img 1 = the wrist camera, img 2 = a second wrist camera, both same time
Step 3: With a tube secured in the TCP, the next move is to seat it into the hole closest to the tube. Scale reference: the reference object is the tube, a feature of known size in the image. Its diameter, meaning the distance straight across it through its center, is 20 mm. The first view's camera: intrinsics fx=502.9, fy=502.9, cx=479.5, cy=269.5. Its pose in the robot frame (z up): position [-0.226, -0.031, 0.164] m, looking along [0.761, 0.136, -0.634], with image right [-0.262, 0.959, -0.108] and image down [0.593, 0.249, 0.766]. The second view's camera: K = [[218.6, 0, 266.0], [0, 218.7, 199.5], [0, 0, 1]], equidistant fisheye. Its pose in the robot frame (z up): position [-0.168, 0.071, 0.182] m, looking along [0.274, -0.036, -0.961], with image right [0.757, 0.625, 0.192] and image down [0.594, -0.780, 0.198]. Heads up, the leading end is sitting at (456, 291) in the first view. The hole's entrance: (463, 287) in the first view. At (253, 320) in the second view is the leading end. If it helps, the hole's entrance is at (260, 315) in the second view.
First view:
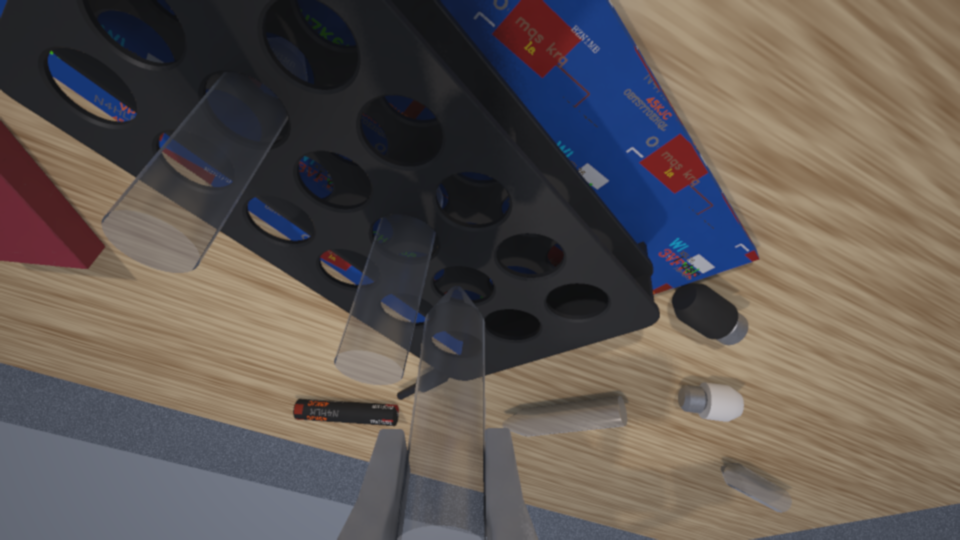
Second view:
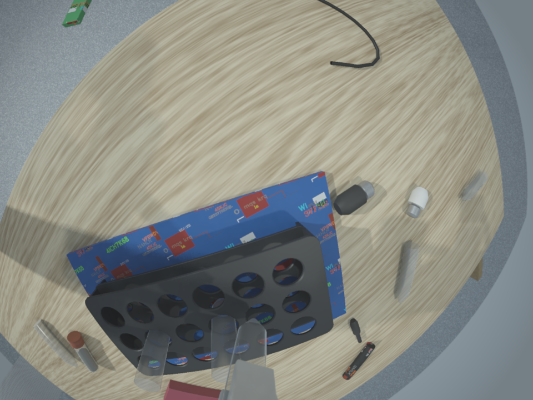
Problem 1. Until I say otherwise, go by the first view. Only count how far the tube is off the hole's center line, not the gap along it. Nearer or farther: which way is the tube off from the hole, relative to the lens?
Nearer
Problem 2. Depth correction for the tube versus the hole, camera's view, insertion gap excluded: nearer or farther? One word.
farther
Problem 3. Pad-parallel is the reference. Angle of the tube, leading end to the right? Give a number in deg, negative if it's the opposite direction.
0
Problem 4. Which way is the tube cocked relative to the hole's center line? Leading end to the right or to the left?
left
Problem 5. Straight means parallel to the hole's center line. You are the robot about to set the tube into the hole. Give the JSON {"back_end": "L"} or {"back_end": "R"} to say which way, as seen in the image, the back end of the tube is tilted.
{"back_end": "R"}
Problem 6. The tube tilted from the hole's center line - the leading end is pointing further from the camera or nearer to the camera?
further
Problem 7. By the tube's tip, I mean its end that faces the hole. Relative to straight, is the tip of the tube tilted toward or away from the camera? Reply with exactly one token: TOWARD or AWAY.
AWAY
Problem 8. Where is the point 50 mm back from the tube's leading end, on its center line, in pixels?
(449, 399)
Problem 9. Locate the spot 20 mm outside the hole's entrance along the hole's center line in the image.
(455, 331)
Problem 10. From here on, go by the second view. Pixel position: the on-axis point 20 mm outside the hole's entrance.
(265, 332)
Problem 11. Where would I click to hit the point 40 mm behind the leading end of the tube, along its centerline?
(249, 352)
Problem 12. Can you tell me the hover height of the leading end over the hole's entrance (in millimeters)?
7.0 mm
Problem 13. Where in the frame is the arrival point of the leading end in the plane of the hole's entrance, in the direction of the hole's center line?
(252, 315)
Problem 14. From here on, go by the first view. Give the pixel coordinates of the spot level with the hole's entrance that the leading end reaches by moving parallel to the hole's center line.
(459, 276)
